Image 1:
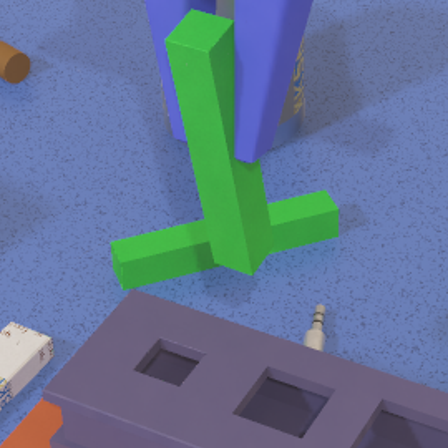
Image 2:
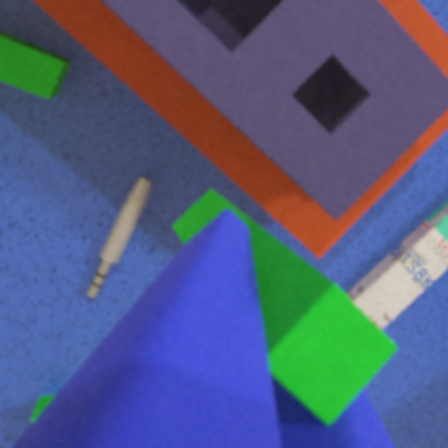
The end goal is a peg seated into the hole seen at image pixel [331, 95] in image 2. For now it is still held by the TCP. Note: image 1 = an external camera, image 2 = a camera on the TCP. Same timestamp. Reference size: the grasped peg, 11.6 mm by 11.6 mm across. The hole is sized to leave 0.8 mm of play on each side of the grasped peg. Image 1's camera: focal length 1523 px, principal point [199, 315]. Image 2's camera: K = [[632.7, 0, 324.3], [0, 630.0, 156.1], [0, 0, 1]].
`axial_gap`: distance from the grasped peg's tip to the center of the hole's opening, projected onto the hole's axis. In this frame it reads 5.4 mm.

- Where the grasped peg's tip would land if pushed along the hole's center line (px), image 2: [209, 217]
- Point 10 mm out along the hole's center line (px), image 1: [167, 331]

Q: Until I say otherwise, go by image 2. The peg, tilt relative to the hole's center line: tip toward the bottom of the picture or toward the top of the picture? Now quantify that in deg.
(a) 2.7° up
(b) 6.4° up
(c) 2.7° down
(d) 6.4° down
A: d

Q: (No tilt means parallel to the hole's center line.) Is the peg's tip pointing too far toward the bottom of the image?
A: Yes

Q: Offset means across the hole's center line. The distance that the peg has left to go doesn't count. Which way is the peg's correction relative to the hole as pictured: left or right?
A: Right

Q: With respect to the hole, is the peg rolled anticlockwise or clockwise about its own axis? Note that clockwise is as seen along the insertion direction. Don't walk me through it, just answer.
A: Clockwise

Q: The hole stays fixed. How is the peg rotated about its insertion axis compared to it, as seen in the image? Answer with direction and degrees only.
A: clockwise 3.3 degrees
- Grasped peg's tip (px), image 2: [210, 224]
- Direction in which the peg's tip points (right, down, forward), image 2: [-0.35, -0.09, 0.93]
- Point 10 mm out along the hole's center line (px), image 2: [341, 100]
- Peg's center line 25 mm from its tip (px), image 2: [234, 250]
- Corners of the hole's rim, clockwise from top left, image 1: [159, 337], [205, 353], [179, 386], [132, 369]
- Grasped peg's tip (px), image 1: [244, 254]

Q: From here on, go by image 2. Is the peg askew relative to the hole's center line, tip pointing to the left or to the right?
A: Left

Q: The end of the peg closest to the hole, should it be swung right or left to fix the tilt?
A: It should be swung right.
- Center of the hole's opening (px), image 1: [169, 361]
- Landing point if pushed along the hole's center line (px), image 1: [245, 270]

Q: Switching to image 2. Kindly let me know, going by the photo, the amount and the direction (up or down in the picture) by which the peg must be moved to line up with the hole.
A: Up, 28 mm

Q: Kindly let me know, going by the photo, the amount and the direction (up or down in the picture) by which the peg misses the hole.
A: Down, 28 mm

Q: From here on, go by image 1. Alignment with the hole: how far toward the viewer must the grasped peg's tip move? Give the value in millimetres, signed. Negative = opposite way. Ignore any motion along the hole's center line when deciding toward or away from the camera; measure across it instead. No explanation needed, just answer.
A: 34

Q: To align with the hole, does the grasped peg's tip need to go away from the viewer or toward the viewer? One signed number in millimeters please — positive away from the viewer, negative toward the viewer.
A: -34
